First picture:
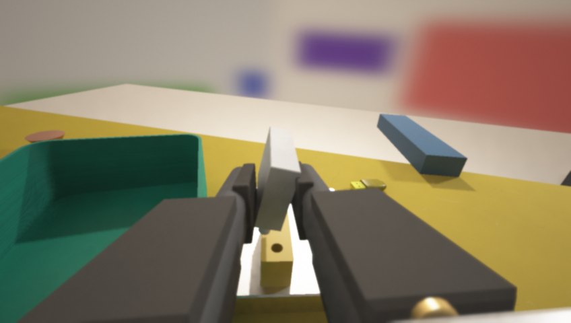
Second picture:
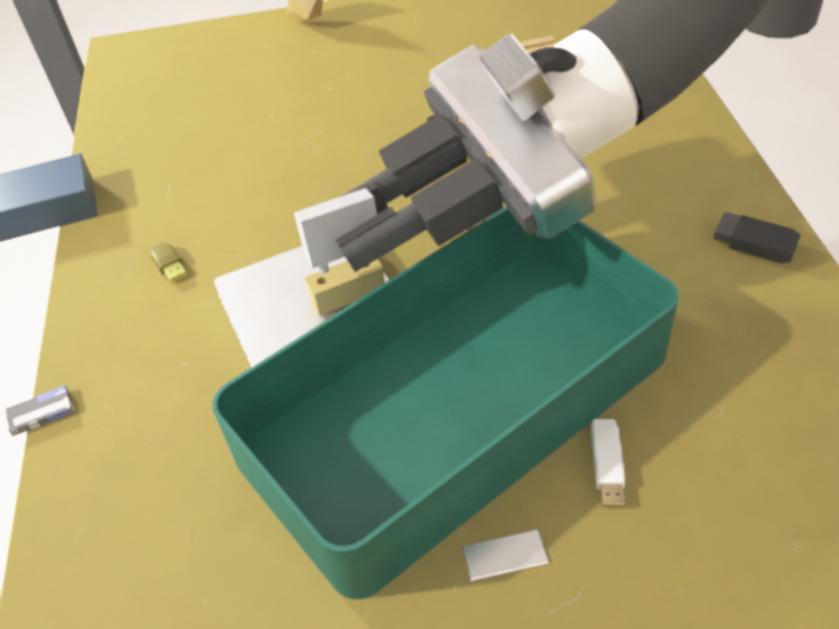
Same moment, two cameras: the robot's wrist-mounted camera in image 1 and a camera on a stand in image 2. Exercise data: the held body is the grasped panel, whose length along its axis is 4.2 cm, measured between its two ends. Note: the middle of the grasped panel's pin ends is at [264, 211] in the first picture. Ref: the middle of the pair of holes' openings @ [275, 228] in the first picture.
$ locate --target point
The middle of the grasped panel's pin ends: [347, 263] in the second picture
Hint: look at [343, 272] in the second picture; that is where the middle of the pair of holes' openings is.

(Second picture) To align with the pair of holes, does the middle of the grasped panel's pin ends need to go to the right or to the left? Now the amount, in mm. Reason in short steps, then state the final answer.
Bottom at [347, 263], pair of holes at [343, 272]
Gap along the axis ≈ 13.8 mm
Pushed straight in, it lands at [350, 278]
Its miss has a component of 5.2 px to the right
Scale that way ≈ 1.58 px/mm
Offset = 5.2 / 1.58 = 3.3 mm
Answer: 3.3 mm left

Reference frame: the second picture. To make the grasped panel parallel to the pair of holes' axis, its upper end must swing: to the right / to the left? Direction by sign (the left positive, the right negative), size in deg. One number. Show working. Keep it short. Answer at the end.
Bottom at [347, 263]
30 mm back along its center line: [337, 222]
If it were straight, that would be at [340, 227]
The difference has a component of 1.3 px to the left
At about 1.68 px/mm, that's 1.3 / 1.68 = 0.8 mm
Its upper end leans asin(0.8 / 30) = 2° that way, so its bottom points to the right
Answer: -2

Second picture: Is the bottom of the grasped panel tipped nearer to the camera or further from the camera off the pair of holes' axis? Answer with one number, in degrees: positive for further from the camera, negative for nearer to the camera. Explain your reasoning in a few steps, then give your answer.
If it were straight, the grasped panel would be seen about 46° from end-on
It's seen about 57° from end-on
Its upper end leans 57 - 46 = 11° further from the camera, so its bottom points nearer to the camera
Answer: -11

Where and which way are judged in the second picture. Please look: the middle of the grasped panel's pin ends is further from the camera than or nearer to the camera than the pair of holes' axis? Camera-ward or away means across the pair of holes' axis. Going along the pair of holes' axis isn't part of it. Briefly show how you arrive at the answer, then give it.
The second picture: bottom at [347, 263], pair of holes at [343, 272]
The first picture: bottom at [264, 211], pair of holes at [275, 228]
Let g be the gap along the axis, d the offset away from the second picture's camera, and s the offset to the right in the second picture
s ≈ 3.3 mm
In the second picture it looks 5.1 mm out along the axis: 0.71 g + 0.7 d = 5.1
In the first picture it looks -7.3 mm across the axis (right is positive): 0.98 d - 0.18 s = -7.3
Solving: g = 13.9 mm, d = -6.8 mm
Answer: Nearer

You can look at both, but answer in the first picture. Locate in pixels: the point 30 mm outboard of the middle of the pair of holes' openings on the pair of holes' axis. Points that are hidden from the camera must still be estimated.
[278, 186]

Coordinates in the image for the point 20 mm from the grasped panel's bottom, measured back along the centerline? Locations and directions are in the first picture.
[272, 182]

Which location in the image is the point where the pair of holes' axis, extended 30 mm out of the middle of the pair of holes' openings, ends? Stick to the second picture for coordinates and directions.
[336, 237]

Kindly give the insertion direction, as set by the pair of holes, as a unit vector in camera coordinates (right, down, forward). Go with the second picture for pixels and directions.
[0.08, 0.66, 0.75]

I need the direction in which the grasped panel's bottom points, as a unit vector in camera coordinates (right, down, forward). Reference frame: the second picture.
[0.14, 0.78, 0.61]

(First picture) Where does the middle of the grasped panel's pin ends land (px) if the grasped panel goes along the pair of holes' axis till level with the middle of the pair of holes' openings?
[263, 229]
